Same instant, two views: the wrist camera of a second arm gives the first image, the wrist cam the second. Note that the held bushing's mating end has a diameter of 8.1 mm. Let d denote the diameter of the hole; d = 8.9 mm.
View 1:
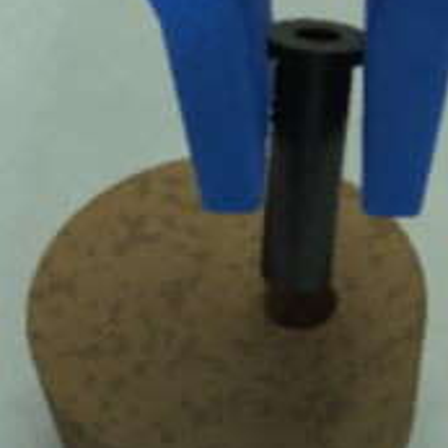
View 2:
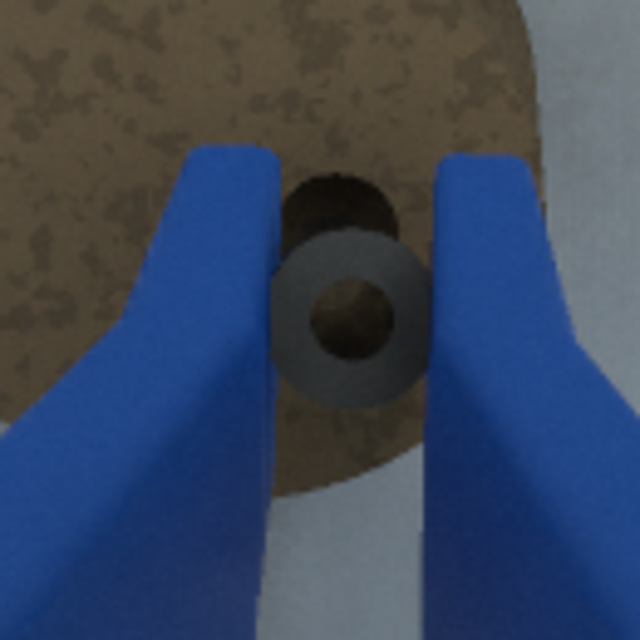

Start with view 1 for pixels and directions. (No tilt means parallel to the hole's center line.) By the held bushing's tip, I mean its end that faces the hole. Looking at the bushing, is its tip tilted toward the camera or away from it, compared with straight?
toward
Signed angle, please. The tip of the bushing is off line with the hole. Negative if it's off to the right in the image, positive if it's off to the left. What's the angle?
5.8°
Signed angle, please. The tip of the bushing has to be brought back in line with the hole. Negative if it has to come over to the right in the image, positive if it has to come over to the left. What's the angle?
-5.8°
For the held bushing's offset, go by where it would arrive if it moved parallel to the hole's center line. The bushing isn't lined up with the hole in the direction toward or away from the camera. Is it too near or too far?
Too near
